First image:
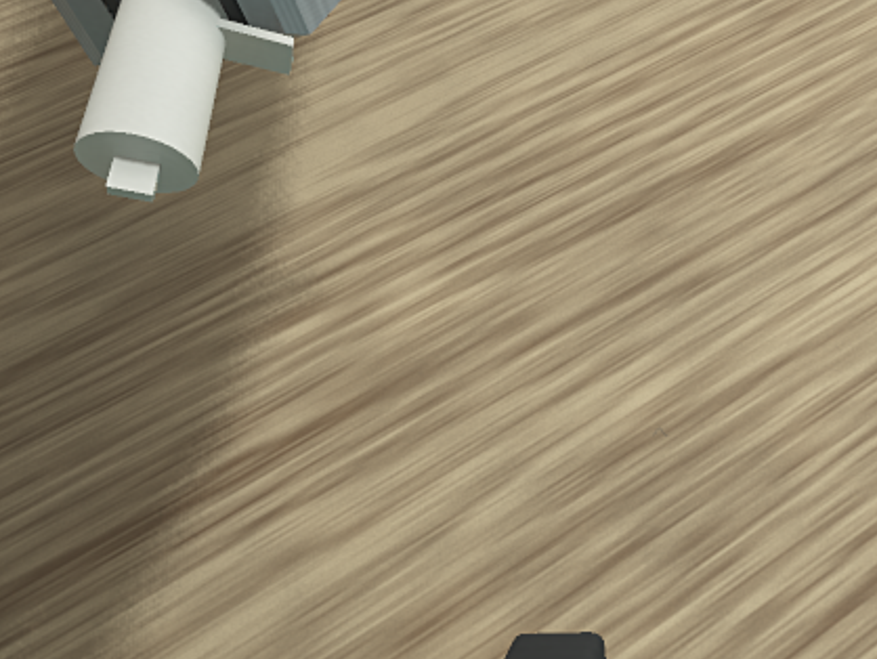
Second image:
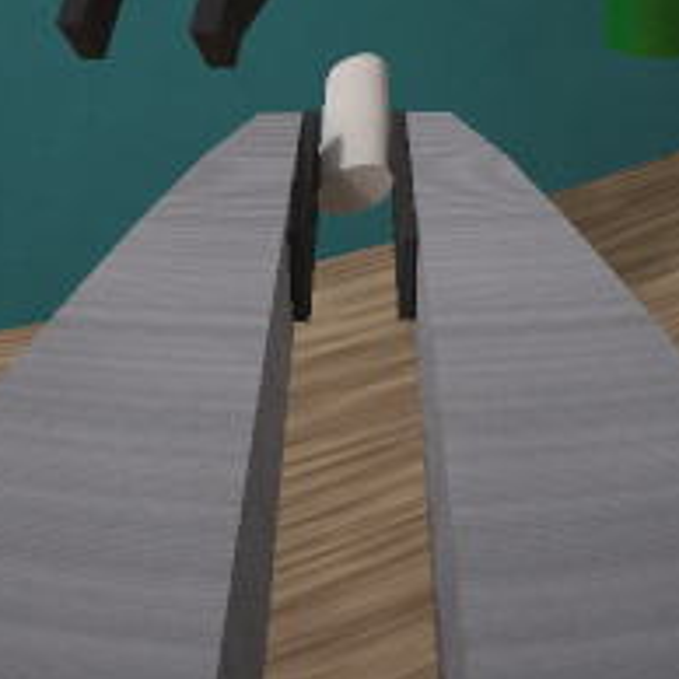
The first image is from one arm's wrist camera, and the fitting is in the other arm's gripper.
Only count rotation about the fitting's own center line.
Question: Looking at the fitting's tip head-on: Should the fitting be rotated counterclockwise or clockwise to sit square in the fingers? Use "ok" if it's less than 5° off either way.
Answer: Counterclockwise

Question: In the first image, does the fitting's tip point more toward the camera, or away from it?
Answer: Toward

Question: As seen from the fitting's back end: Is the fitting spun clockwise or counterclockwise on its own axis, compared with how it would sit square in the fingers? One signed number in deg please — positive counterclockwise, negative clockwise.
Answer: 27

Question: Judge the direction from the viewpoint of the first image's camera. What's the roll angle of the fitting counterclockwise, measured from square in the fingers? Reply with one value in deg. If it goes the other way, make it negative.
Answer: -27
